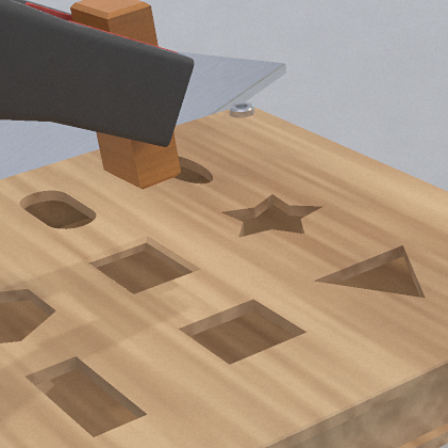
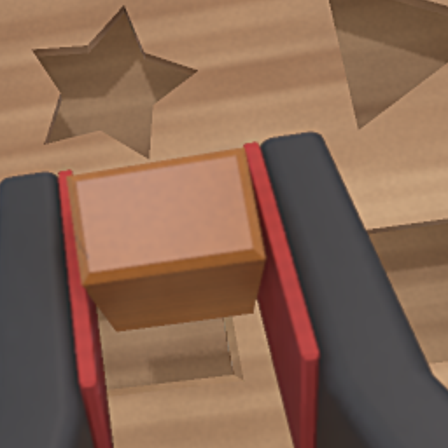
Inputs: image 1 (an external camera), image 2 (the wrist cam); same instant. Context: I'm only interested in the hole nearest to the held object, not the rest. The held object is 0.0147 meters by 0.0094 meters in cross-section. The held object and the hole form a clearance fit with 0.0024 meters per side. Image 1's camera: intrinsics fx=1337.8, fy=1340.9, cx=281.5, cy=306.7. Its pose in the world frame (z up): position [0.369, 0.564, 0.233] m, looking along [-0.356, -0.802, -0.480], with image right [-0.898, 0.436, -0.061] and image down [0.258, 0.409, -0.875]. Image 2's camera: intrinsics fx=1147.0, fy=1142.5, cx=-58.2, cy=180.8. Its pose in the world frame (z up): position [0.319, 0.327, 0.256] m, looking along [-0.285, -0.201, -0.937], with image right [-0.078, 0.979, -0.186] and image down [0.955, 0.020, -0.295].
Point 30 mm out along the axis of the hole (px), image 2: (140, 276)

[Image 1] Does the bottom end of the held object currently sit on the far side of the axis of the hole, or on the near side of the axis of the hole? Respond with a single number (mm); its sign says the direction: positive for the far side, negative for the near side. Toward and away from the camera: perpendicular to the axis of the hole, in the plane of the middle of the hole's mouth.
-3.1

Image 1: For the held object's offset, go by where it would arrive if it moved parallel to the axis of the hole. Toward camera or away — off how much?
3.1 mm toward the camera.
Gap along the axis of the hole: 21.0 mm
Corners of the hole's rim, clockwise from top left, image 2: (62, 283), (214, 263), (234, 373), (77, 392)
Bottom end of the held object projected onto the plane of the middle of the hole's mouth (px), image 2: (176, 316)
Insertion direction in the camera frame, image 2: [0.19, 0.30, 0.94]
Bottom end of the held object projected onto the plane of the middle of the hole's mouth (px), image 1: (153, 268)
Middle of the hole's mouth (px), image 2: (146, 327)
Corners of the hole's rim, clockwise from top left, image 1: (88, 258), (145, 238), (194, 269), (135, 291)

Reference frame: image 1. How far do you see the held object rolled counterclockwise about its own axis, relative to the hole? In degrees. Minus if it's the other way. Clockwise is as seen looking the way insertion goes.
0

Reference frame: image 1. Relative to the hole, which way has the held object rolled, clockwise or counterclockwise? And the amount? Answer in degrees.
0°

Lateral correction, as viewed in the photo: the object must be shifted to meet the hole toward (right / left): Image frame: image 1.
Left

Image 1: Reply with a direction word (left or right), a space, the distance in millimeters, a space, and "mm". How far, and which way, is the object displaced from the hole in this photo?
right 2.6 mm
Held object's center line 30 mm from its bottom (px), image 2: (165, 226)

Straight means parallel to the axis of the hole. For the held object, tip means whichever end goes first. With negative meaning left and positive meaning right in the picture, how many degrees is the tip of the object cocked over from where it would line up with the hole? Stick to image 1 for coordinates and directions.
4°

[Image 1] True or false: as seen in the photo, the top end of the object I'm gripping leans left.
True
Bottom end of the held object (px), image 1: (142, 174)
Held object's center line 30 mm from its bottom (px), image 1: (114, 28)
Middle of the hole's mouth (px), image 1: (140, 263)
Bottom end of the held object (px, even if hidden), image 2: (177, 281)
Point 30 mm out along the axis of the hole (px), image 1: (123, 128)

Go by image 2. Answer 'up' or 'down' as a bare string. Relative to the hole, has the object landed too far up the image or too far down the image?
up

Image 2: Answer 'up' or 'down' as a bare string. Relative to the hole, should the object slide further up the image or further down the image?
down
